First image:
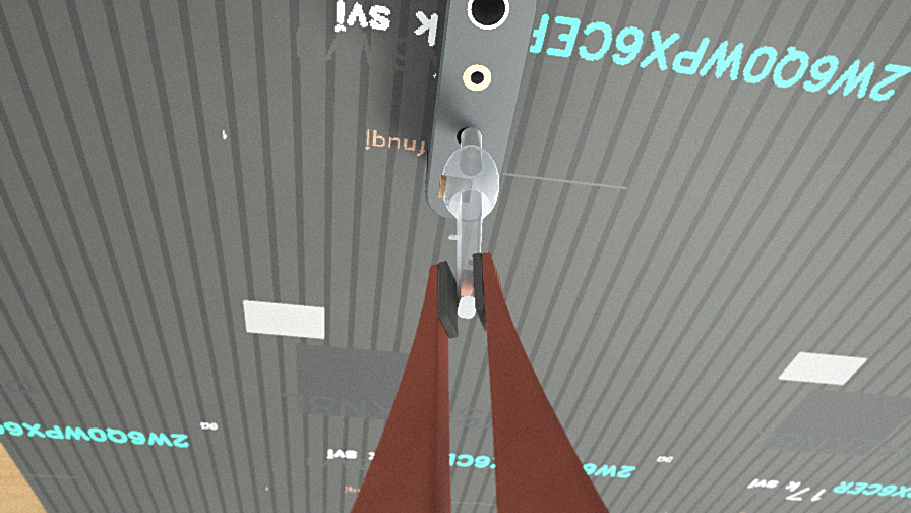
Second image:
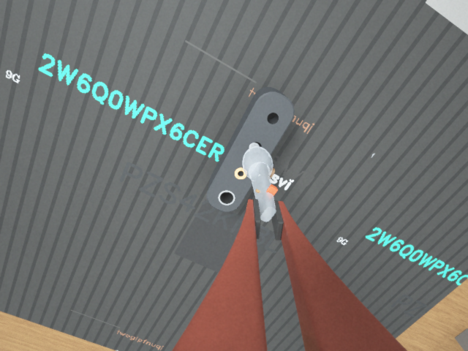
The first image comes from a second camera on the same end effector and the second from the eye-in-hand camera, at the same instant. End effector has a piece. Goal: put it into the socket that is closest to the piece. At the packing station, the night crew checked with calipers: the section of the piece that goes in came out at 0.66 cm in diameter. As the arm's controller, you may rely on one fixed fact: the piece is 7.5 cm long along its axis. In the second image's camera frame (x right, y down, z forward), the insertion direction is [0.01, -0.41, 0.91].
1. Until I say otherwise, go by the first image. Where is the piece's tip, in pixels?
(471, 136)
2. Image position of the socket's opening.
(467, 137)
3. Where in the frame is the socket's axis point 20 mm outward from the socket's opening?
(468, 174)
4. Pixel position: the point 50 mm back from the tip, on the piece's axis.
(469, 238)
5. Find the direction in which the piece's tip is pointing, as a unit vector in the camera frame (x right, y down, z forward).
[0.03, -0.67, 0.74]
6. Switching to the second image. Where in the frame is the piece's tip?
(254, 147)
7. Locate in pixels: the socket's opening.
(256, 147)
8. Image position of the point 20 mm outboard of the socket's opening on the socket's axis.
(258, 158)
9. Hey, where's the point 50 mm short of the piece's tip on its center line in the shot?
(261, 184)
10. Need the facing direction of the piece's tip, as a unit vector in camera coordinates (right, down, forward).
[-0.01, -0.44, 0.90]
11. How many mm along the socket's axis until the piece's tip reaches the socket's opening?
0.3 mm
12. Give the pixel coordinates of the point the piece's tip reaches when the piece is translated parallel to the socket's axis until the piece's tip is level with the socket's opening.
(254, 147)
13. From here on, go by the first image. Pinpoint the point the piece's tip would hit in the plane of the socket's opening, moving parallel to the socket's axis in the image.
(471, 135)
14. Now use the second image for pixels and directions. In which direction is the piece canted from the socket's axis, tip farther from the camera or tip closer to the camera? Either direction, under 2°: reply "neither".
Closer
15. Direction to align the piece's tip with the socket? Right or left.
Right
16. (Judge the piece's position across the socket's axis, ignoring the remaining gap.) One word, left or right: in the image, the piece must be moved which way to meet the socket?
right
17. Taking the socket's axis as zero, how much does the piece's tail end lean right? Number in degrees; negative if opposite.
1
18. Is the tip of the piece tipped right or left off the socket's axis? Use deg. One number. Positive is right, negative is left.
-1
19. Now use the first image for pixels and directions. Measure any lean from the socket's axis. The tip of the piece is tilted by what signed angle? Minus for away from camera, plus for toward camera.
-2°
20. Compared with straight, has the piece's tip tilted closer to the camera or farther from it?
Farther from the camera.
